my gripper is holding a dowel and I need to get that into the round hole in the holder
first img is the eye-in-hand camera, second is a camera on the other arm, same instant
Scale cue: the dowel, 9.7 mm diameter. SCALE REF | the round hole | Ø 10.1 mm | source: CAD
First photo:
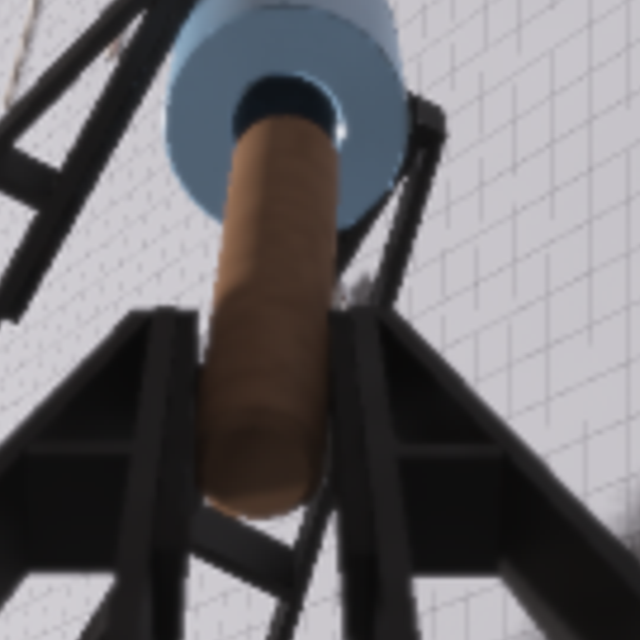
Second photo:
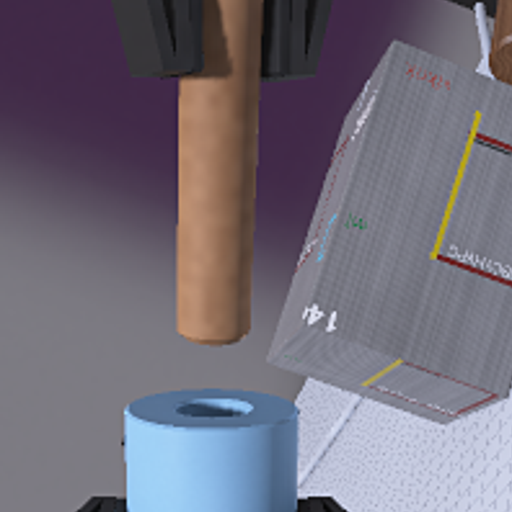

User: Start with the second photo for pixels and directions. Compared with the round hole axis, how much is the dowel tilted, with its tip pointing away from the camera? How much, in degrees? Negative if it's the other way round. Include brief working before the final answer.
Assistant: If it were straight, the dowel would be seen about 80° from end-on
It's seen about 73° from end-on
Its back end leans 80 - 73 = 7° towards the camera, so its tip points away from the camera
Answer: 7

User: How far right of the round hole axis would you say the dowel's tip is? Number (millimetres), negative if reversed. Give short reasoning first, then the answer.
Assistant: Tip at (213, 337), round hole at (212, 407)
Gap along the axis ≈ 9.6 mm
Pushed straight in, it lands at (213, 407)
Its miss has a component of 1.2 px right
Scale that way ≈ 7.37 px/mm
Offset = 1.2 / 7.37 = 0.2 mm
Answer: 0.2
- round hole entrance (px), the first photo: (285, 127)
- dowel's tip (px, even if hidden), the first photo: (286, 160)
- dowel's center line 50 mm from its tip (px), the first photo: (256, 464)
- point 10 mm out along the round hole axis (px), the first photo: (284, 161)
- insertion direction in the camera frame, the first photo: [0.03, -0.42, 0.91]
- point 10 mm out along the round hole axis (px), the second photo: (212, 334)
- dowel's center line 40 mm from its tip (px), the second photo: (221, 6)
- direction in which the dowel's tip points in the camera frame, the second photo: [-0.02, 0.89, 0.45]
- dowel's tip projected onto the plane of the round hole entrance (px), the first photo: (287, 127)

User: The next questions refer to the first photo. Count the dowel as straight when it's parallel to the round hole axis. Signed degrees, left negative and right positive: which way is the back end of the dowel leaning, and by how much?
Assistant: -2°

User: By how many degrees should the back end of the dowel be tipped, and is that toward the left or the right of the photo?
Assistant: 2°, toward the right.
